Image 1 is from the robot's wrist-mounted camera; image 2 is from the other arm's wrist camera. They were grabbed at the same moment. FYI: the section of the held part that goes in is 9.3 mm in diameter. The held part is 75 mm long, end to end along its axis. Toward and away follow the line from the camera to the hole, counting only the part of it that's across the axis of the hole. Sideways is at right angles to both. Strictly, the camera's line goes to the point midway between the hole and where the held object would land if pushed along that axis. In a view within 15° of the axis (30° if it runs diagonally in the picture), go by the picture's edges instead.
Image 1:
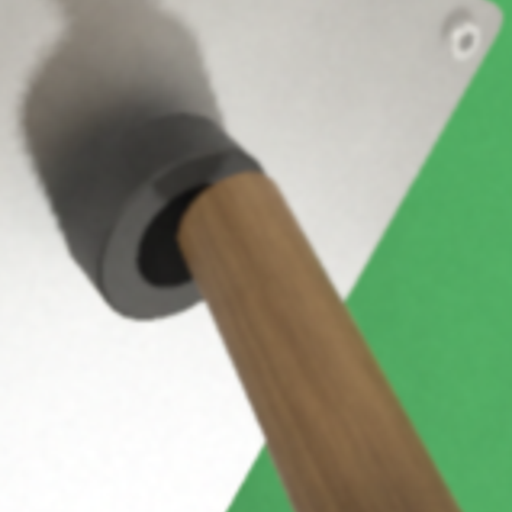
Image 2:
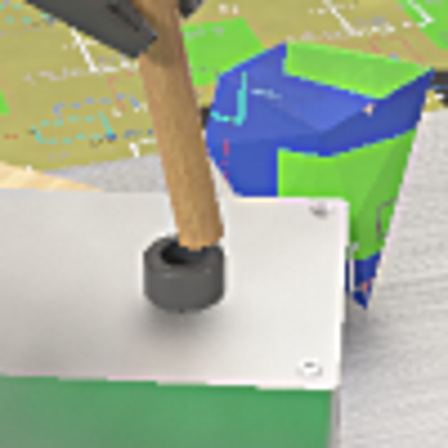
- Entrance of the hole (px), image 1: [190, 235]
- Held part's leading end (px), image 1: [231, 217]
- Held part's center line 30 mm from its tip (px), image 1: [355, 468]
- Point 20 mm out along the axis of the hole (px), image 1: [292, 348]
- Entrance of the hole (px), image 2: [183, 253]
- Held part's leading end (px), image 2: [201, 236]
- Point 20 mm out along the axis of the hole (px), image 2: [181, 166]
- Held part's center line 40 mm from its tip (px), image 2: [160, 49]
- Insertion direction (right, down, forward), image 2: [0.03, 0.79, 0.61]
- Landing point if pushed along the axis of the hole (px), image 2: [202, 253]
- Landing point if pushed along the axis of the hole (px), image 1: [212, 197]
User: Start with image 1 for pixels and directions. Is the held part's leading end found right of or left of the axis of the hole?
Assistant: Right
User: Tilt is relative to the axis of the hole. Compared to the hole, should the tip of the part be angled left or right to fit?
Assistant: Left.
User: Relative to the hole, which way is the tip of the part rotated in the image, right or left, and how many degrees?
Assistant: Right, 10.3 degrees
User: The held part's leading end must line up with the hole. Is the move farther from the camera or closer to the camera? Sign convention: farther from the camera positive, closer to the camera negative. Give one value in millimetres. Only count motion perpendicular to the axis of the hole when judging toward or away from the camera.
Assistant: 1.5
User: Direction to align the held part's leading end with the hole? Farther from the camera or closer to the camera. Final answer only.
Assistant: Farther
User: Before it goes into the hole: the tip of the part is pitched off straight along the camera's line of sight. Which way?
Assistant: Toward the lens
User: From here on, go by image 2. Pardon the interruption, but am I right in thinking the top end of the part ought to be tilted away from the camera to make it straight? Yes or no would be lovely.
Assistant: No
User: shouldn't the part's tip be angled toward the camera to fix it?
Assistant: no
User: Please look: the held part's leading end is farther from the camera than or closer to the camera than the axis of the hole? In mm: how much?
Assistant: Closer, 0.2 mm
